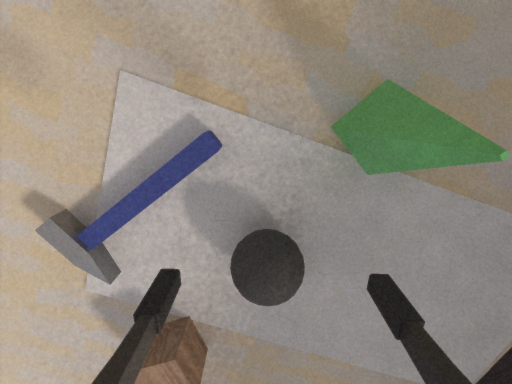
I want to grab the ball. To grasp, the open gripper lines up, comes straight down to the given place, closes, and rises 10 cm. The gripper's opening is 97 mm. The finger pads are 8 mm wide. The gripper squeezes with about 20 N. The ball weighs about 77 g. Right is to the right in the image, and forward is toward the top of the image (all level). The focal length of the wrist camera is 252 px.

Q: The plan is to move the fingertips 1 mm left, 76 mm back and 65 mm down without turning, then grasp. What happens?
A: A finger catches its edge, and pushes it aside.
